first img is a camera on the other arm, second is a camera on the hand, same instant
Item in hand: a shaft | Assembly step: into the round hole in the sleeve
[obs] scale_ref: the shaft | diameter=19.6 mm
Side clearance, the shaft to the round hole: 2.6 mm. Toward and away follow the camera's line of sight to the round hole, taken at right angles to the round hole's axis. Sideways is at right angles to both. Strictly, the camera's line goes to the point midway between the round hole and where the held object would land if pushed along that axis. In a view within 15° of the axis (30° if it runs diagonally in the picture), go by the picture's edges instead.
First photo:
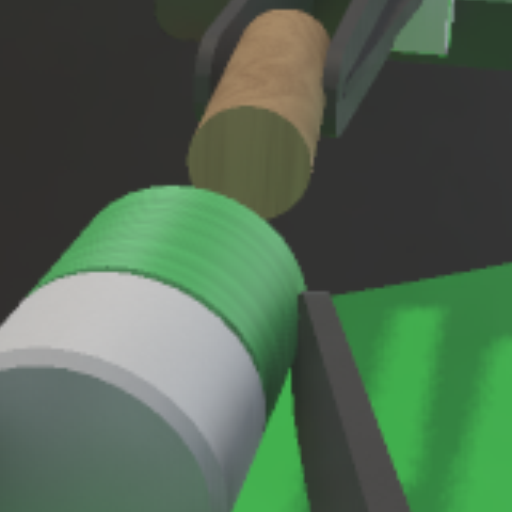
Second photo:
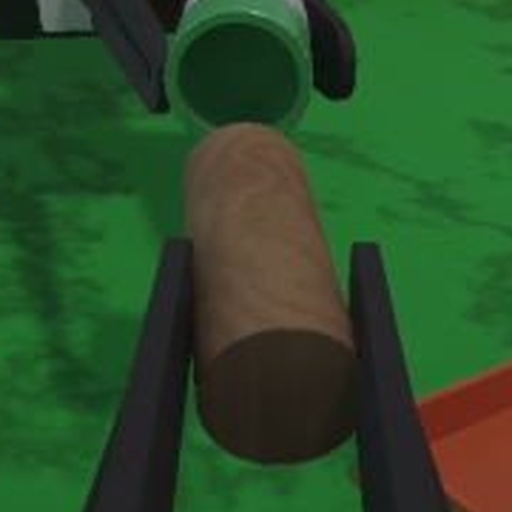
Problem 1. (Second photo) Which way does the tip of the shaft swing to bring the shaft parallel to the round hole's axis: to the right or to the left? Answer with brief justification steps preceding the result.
Tip at (244, 178)
50 mm back along its center line: (274, 349)
If it were straight, that would be at (231, 346)
The difference has a component of 43.5 px to the right
At about 8.44 px/mm, that's 43.5 / 8.44 = 5.2 mm
Its back end leans asin(5.2 / 50) = 6° that way, so its tip points to the left
=> Right
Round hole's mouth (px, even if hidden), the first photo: (188, 295)
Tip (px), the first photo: (249, 164)
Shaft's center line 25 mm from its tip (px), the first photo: (266, 112)
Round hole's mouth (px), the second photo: (238, 81)
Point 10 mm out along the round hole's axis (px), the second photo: (236, 98)
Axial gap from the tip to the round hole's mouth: 45.8 mm
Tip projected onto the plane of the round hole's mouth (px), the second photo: (252, 85)
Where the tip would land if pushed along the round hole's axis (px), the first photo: (165, 297)
